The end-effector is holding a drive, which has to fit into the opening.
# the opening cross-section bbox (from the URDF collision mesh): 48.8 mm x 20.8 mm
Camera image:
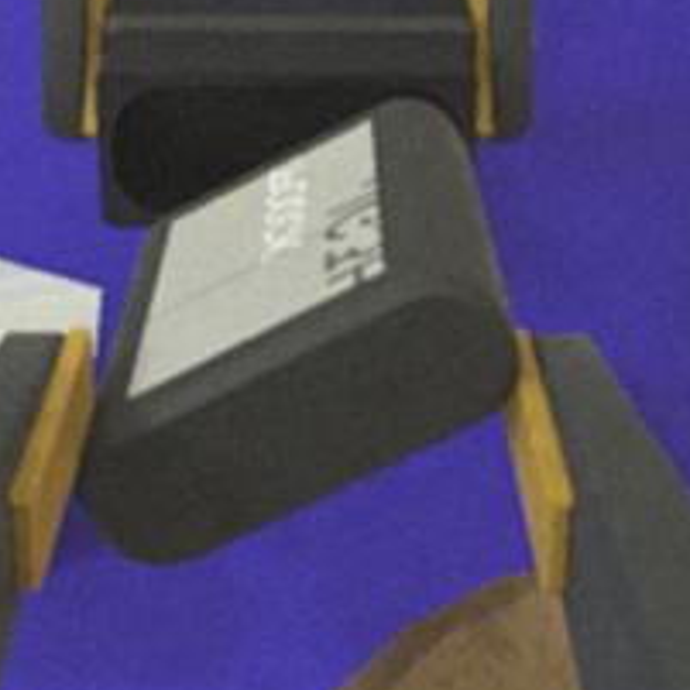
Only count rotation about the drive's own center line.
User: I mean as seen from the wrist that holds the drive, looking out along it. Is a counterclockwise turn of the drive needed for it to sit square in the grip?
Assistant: no
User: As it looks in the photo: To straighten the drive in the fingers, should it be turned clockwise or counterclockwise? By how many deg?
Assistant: 29 degrees clockwise
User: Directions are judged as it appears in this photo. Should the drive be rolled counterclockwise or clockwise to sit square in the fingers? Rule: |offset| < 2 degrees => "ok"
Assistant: clockwise
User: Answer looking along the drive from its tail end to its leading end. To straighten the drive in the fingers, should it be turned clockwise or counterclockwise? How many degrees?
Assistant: 29 degrees clockwise
